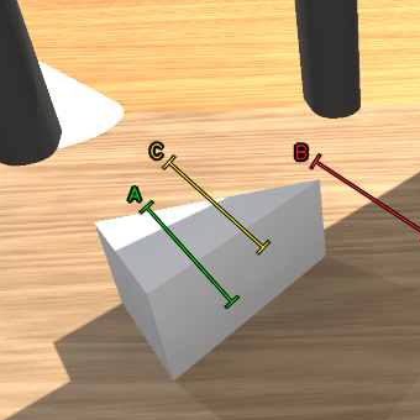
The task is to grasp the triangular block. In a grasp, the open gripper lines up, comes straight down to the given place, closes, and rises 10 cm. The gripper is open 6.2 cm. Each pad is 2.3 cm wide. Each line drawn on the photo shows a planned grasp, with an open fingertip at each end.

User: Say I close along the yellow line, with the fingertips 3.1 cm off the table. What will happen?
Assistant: A finger catches its edge, and pushes it aside.
